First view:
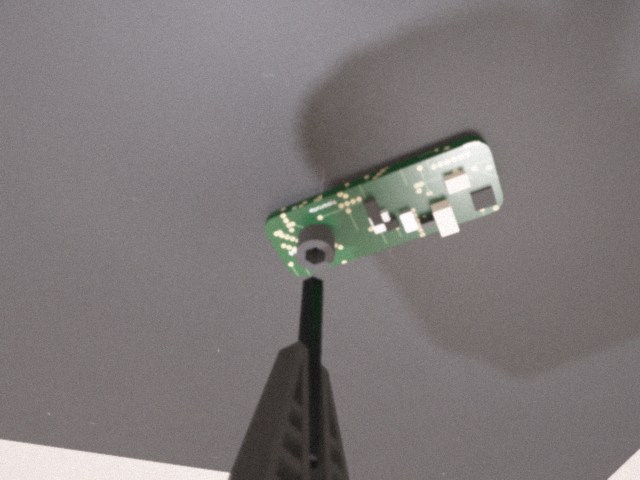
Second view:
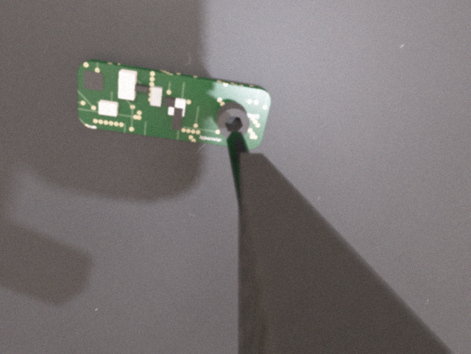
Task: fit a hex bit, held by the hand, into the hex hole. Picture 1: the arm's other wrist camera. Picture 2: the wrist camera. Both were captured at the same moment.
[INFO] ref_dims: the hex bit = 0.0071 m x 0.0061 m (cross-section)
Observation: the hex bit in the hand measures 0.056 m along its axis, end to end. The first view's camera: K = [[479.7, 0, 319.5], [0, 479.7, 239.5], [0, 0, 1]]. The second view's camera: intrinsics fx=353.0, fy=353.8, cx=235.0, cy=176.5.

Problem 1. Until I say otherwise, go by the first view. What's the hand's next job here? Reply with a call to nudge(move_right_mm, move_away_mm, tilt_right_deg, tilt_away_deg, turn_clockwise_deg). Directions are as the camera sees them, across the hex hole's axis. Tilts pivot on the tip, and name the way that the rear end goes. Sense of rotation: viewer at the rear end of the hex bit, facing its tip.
nudge(-0.2, 0.6, -1, -1, 8)
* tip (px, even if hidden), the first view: (313, 283)
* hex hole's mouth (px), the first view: (315, 256)
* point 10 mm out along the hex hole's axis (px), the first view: (313, 275)
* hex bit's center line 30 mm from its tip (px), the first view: (308, 363)
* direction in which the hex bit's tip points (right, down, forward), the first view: [0.03, -0.59, 0.81]
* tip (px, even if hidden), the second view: (235, 139)
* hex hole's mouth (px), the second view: (233, 124)
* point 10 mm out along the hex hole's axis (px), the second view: (236, 133)
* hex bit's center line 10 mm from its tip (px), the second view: (238, 149)
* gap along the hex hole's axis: 14.8 mm
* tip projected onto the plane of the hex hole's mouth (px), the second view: (232, 125)
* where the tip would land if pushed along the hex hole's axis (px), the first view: (315, 254)
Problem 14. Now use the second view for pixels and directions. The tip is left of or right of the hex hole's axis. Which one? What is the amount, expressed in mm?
left, 0.6 mm
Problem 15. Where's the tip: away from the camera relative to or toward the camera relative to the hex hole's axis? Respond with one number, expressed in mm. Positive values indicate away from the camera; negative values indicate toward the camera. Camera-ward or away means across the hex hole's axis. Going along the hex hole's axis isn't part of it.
+0.3
